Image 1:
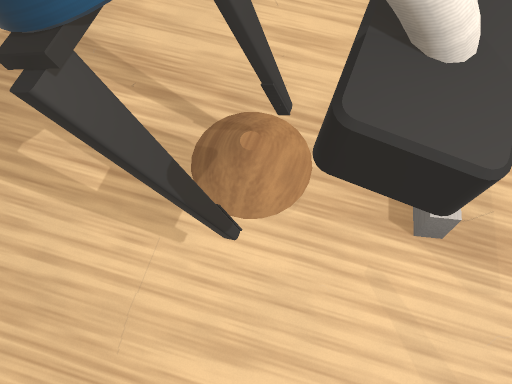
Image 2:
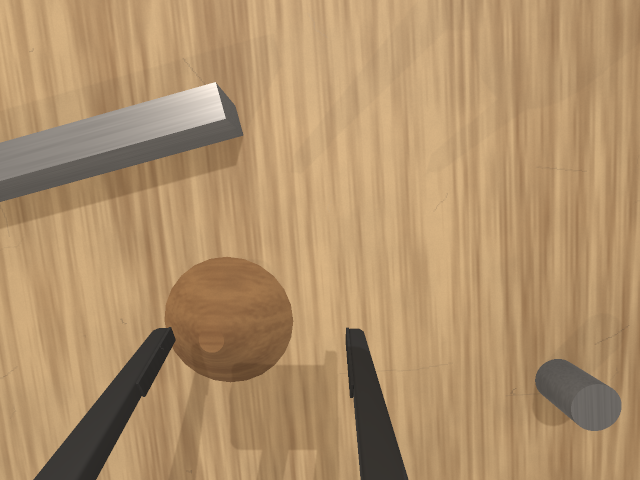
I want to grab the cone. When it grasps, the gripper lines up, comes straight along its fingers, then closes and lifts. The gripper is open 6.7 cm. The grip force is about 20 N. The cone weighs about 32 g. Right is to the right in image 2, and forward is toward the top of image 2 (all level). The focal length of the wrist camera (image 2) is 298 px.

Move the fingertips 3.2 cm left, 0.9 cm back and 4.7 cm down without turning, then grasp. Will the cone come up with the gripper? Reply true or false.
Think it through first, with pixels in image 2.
Open fingertips: [159, 313] and [280, 313]
Their height above the table: 1.6 cm
Way in: clear.
The fingers overlap it by 1.5 cm from their tips.
They meet a corner or a slope.
That's too steep for friction to hold.
Answer: false

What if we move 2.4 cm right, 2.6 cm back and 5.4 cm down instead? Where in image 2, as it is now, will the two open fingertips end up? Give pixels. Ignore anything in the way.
[264, 339] and [380, 339]

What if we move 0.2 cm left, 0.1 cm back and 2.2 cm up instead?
[132, 363] and [343, 364]
